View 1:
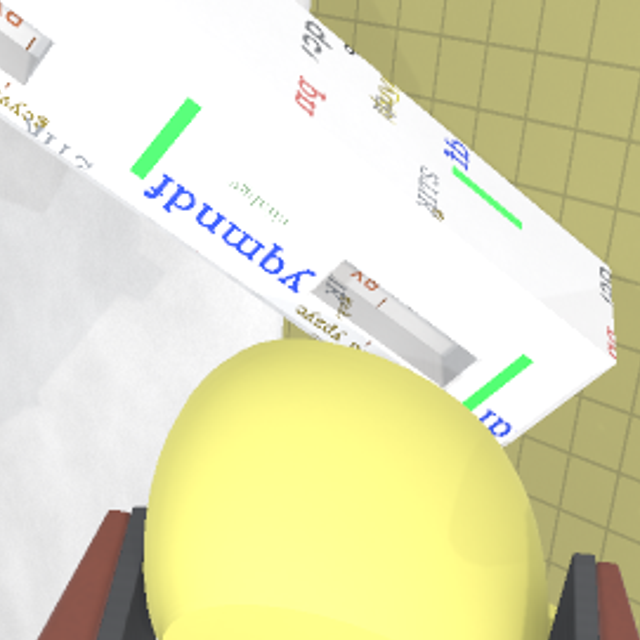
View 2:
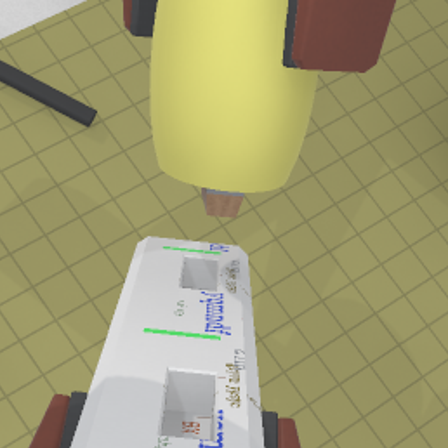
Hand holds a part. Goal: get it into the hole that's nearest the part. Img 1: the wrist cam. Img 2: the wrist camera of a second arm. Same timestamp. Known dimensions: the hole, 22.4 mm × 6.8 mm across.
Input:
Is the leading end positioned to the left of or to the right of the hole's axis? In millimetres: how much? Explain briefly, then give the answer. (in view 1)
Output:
Leading end at (376, 404), hole at (395, 328)
Gap along the axis ≈ 13.2 mm
Pushed straight in, it lands at (384, 335)
Its miss has a component of 11.0 px to the left
Scale that way ≈ 7.8 px/mm
Offset = 11.0 / 7.8 = 1.4 mm
Answer: 1.4 mm left
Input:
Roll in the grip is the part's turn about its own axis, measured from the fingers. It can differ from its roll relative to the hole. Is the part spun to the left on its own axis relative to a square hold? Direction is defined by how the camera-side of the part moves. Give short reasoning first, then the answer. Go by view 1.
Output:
Across its leading end, its midline runs from (315, 368) to (433, 439)
Square in the fingers, that would run from (303, 396) to (448, 412)
So it's rolled about 31° to the right
Answer: No
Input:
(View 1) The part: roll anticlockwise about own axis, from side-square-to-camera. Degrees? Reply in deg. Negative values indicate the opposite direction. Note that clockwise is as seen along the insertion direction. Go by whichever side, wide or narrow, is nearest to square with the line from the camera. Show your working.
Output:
Across its leading end, its midline runs from (315, 368) to (433, 439)
Square to the camera, that would run from (303, 396) to (448, 412)
So it's rolled about 31° clockwise
Answer: -31
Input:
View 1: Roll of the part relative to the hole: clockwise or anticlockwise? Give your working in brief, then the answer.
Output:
Across its leading end, its midline runs from (315, 368) to (433, 439)
Matched to the hole, that would run from (319, 365) to (430, 442)
So it's rolled about 4° anticlockwise
Answer: Anticlockwise
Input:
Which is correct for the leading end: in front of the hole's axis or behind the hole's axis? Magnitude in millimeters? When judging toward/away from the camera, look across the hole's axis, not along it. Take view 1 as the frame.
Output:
1.4 mm behind
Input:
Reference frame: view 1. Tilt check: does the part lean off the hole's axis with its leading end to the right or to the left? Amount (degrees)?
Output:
0°
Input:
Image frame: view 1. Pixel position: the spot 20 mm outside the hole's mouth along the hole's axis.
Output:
(384, 435)
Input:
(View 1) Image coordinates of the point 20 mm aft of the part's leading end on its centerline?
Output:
(363, 523)
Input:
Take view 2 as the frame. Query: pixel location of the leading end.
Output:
(217, 205)
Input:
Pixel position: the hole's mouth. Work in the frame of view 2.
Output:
(200, 272)
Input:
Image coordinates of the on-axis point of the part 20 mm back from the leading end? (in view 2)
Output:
(230, 94)
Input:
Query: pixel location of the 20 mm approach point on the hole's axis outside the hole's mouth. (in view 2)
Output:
(211, 168)
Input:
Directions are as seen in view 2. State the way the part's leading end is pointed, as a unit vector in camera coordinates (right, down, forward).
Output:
[-0.10, 0.90, 0.43]
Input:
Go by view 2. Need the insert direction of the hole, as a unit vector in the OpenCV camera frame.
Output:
[-0.10, 0.90, 0.43]
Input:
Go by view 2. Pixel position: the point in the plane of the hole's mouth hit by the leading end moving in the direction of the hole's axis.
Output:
(210, 273)
